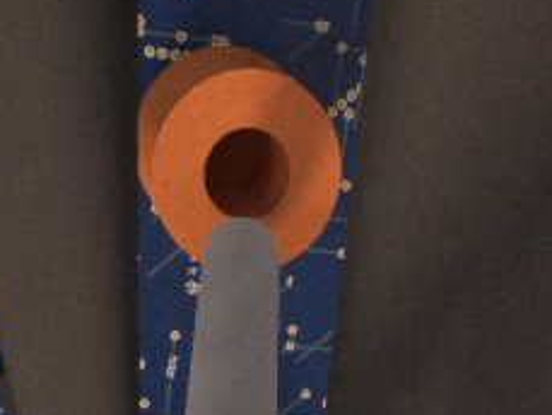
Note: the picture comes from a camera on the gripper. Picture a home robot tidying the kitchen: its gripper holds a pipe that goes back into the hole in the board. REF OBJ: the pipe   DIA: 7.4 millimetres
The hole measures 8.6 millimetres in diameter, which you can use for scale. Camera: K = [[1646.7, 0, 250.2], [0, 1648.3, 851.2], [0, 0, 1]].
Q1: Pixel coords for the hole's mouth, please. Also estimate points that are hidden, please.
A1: (247, 174)

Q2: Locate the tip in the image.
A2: (240, 255)

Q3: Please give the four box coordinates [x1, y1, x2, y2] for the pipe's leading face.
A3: [203, 217, 277, 291]

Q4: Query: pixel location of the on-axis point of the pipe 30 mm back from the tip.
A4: (233, 376)

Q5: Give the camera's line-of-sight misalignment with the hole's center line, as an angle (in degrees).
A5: 14 degrees

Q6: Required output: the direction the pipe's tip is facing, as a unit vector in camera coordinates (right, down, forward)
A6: [0.01, -0.62, 0.78]

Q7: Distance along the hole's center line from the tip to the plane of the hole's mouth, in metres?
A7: Unclear from nearly end-on: about 0.0000 to 0.0140 m. A side view would help.

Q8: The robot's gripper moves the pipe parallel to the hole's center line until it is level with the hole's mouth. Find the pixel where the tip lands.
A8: (235, 246)

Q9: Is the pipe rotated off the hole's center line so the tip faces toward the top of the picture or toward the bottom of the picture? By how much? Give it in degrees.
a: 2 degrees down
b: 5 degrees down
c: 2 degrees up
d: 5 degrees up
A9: d

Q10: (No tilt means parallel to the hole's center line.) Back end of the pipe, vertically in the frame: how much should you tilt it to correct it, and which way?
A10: 5°, up

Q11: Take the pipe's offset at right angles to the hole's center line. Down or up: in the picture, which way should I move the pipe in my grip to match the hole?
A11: up

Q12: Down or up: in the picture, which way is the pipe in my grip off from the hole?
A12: down

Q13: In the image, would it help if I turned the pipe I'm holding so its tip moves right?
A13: No

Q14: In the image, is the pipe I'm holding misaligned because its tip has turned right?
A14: Yes
